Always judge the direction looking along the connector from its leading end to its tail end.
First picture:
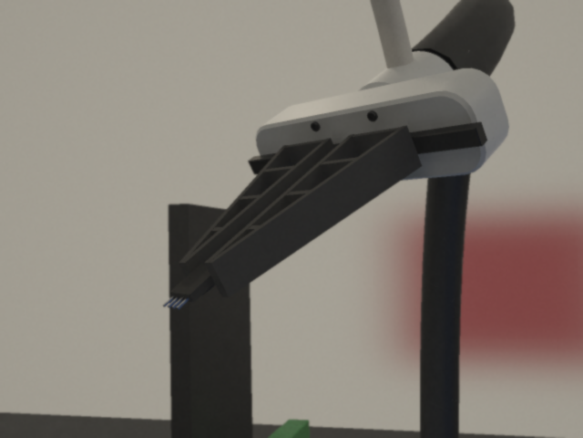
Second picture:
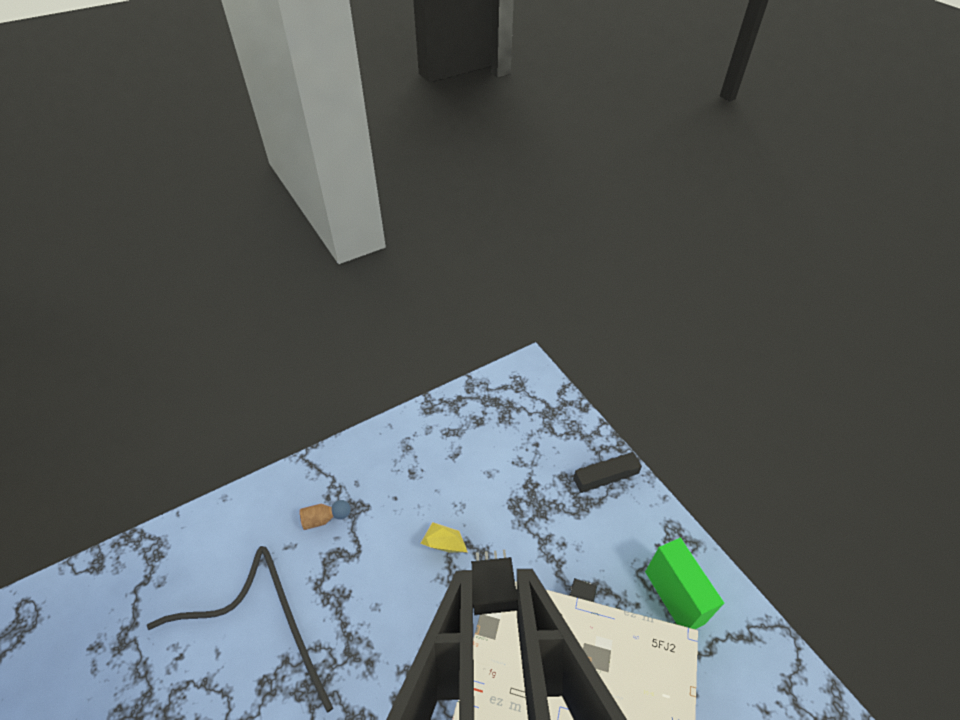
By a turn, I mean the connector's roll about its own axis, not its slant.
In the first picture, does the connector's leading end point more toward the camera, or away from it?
toward
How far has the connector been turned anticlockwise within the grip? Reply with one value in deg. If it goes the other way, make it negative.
-4
